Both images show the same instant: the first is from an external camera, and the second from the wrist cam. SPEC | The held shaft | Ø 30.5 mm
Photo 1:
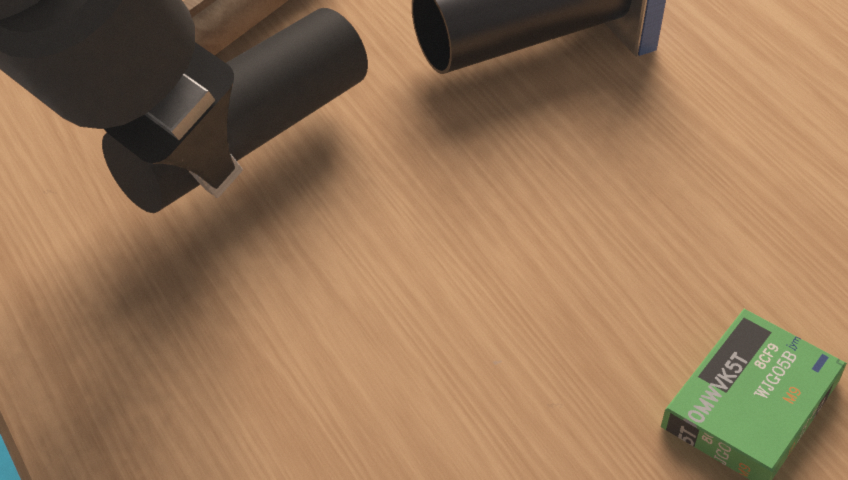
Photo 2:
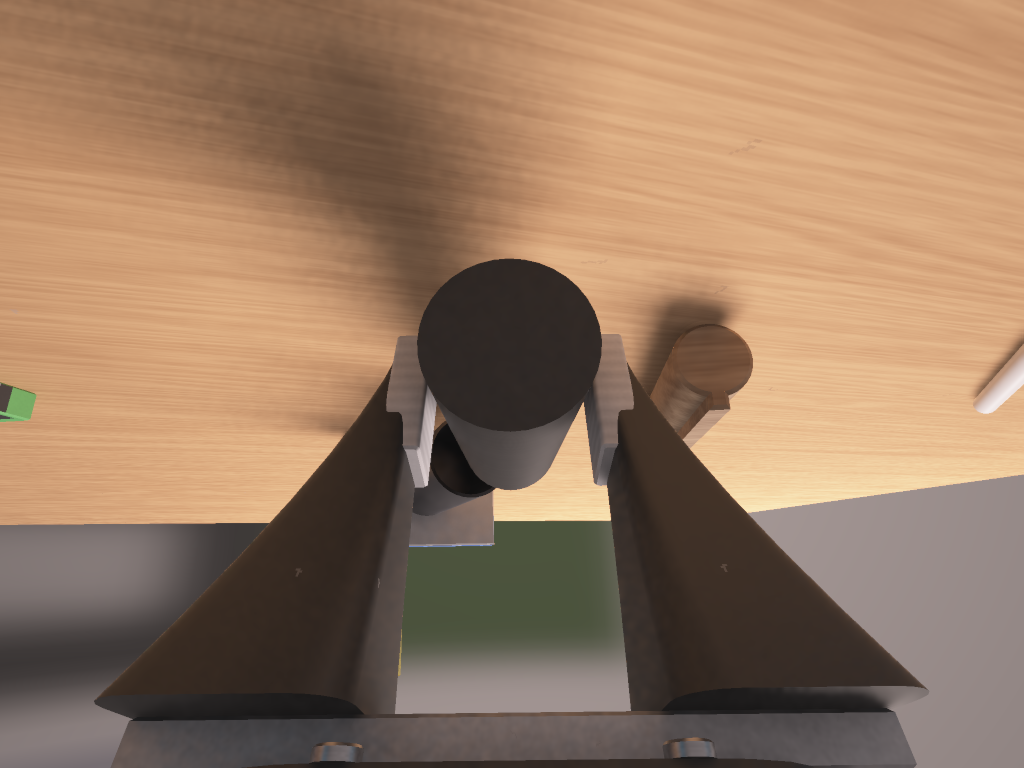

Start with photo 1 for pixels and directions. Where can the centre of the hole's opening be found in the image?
[431, 31]
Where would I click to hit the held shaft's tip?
[338, 46]
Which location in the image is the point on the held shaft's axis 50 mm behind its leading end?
[235, 109]
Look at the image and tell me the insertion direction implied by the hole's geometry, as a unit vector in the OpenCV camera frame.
[0.89, -0.32, 0.31]
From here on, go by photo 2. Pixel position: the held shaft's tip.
[510, 443]
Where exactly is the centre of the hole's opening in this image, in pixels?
[470, 454]
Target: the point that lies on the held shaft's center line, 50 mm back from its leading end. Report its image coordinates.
[510, 407]
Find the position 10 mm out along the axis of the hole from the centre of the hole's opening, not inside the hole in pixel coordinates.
[477, 449]
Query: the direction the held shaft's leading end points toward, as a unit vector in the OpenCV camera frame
[0.00, 0.29, 0.96]
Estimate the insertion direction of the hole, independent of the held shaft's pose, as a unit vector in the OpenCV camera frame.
[-0.35, 0.31, 0.88]
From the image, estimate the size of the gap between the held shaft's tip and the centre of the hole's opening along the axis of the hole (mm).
37 mm
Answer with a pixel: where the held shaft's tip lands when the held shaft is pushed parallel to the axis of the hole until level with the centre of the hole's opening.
[477, 463]
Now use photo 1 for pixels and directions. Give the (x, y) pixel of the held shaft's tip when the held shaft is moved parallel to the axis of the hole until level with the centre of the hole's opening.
[427, 19]
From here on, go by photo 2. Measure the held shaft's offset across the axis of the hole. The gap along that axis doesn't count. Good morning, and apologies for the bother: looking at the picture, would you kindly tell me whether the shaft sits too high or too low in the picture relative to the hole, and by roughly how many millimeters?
Too low, by 3 mm
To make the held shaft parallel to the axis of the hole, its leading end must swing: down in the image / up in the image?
down
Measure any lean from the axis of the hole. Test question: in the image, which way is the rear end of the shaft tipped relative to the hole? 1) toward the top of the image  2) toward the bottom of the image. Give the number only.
2
